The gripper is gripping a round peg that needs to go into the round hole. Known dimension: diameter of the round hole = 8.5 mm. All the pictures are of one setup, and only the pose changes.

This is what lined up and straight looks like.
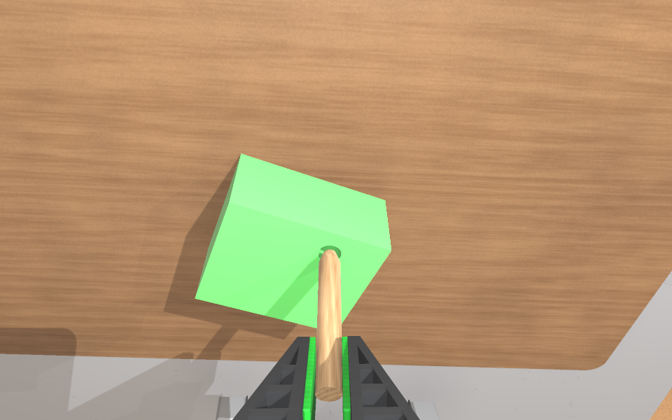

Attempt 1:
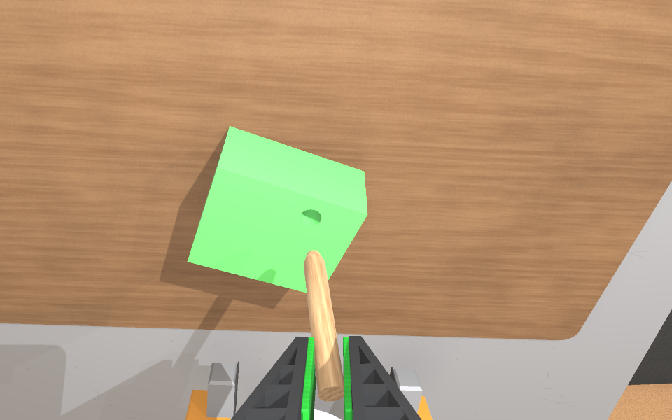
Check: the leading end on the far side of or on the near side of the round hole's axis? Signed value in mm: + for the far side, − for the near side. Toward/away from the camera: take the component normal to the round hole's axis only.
-0.4
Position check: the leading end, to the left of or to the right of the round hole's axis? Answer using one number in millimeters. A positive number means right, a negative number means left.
1.4
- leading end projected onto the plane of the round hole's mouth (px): [314, 217]

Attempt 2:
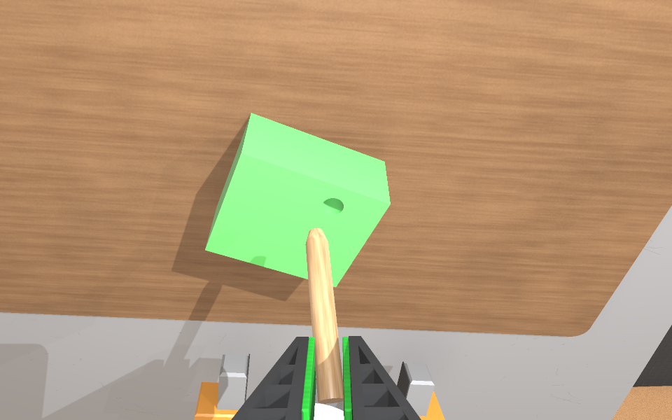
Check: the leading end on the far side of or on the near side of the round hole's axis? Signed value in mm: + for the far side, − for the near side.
-9.5
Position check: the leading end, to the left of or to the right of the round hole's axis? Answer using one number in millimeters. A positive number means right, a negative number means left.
-6.1
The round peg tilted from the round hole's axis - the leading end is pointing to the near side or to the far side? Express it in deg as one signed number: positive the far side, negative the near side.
-19
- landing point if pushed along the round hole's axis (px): [317, 186]

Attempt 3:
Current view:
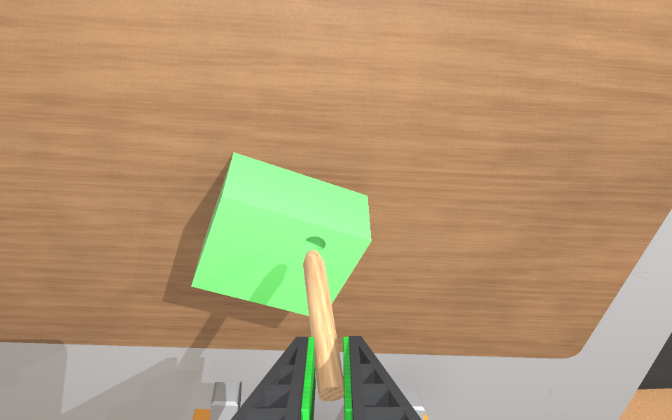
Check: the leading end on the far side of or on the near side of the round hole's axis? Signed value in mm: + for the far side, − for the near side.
-8.6
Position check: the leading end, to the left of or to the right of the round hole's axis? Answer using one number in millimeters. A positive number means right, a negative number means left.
-0.7
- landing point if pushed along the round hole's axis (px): [313, 228]

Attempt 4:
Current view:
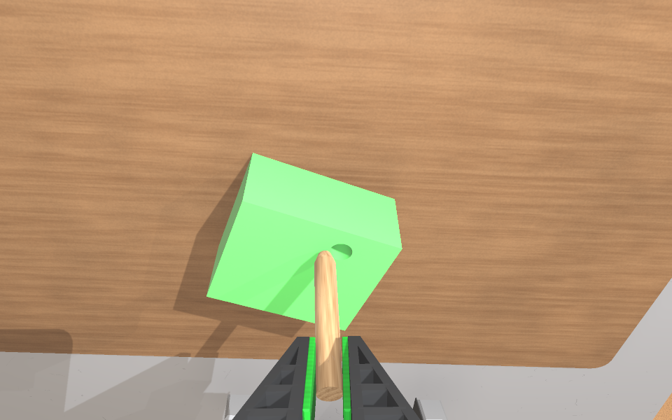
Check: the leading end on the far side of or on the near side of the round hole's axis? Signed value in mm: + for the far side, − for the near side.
-0.2
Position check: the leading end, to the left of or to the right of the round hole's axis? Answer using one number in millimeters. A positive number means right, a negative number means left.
-5.9
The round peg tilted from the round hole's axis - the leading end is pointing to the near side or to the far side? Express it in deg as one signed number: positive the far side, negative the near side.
1
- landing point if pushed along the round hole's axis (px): [324, 251]

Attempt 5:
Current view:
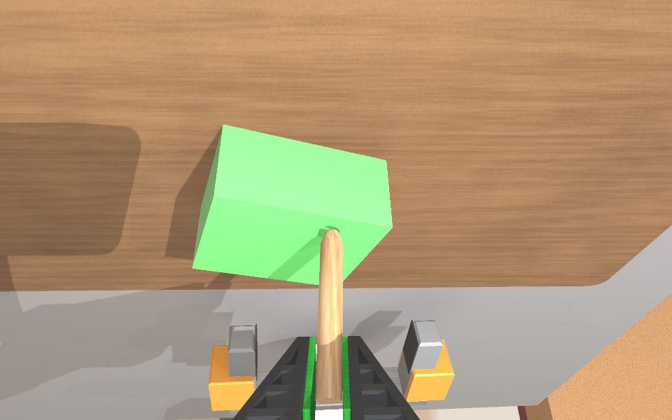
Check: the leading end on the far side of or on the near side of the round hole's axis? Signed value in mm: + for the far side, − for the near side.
0.1
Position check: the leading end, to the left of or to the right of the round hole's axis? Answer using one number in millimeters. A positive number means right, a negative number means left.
1.7
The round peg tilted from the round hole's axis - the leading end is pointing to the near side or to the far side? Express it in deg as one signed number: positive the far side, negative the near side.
0
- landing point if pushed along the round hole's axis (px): [331, 232]

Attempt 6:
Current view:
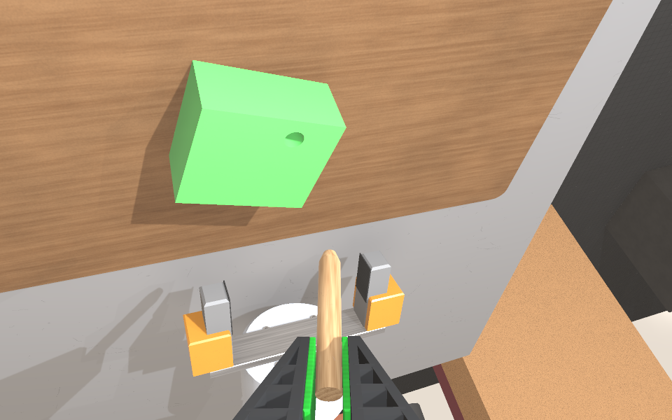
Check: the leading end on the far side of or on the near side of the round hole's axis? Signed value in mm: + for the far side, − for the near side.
6.5
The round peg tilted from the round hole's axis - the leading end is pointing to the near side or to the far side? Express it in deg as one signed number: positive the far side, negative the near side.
16
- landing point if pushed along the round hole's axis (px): [295, 150]
